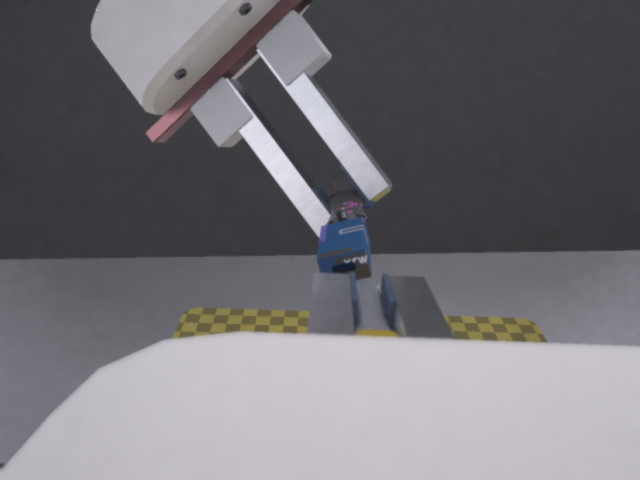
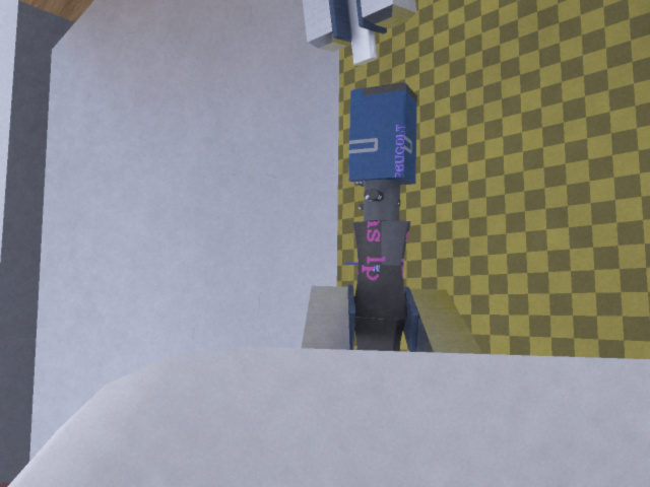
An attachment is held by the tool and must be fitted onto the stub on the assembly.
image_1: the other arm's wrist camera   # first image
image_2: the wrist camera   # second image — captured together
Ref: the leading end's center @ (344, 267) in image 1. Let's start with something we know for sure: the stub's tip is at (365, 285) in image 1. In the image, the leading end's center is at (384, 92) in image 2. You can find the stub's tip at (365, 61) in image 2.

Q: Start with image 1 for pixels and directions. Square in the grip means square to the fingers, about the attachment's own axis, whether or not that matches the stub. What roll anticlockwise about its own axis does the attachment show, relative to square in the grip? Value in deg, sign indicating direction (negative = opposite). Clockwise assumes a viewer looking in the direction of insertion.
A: 25.2
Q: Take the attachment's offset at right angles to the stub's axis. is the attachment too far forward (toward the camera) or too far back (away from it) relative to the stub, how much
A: too far forward, 2.5 mm
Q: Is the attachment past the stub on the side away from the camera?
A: No
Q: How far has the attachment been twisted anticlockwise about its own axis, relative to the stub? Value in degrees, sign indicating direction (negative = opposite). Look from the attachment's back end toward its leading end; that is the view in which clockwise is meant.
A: -16.8
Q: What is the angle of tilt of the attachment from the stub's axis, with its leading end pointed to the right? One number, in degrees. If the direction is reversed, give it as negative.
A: -3.4
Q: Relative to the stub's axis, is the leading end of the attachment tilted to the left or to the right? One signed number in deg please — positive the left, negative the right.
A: 3.4
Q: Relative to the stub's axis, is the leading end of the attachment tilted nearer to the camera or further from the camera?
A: further
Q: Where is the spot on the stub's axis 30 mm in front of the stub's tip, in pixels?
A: (360, 254)
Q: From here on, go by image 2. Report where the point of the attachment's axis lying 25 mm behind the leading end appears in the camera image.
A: (382, 188)
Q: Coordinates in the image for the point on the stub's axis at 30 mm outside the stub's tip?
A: (378, 173)
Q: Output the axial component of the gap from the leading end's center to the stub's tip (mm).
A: 9.9
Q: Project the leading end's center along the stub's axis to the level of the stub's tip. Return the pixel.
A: (379, 54)
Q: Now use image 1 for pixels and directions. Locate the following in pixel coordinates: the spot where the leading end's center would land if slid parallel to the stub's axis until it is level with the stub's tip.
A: (344, 278)
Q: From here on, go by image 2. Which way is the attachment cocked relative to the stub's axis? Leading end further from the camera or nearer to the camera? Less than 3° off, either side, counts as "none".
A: further
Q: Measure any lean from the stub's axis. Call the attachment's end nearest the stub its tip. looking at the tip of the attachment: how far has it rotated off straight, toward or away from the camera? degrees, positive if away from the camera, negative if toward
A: +7.3°
